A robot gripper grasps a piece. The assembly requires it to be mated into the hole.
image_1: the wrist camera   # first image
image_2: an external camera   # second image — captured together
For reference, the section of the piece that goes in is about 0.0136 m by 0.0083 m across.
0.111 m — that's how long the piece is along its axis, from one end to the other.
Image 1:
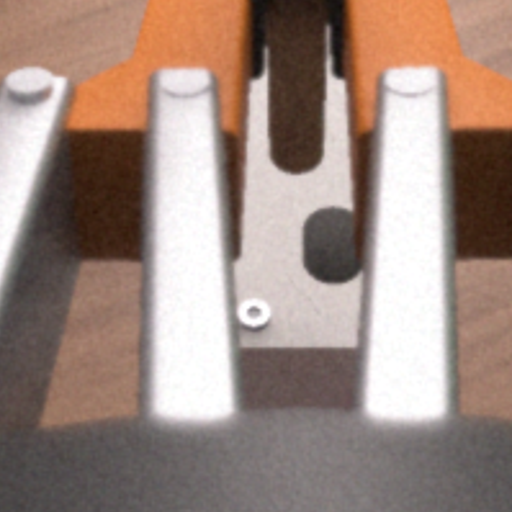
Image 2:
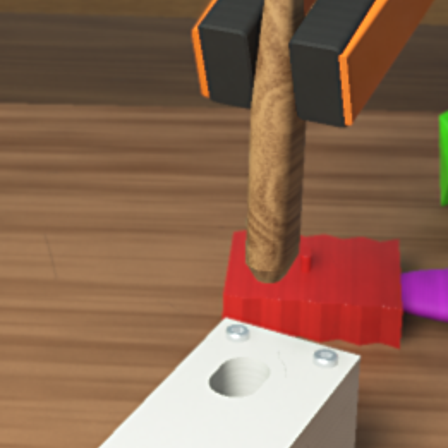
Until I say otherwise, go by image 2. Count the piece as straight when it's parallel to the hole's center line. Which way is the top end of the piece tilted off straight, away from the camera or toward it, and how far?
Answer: Away from the camera, 1.8 degrees

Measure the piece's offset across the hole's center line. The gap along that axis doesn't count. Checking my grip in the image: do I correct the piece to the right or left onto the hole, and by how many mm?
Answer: Left, 5.7 mm

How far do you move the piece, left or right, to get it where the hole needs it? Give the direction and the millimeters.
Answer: 5.7 mm left

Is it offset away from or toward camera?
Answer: Toward

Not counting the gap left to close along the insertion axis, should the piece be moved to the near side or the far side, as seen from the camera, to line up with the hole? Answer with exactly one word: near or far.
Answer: far

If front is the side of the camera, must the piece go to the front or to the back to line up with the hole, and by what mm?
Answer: To the back, 2.4 mm.
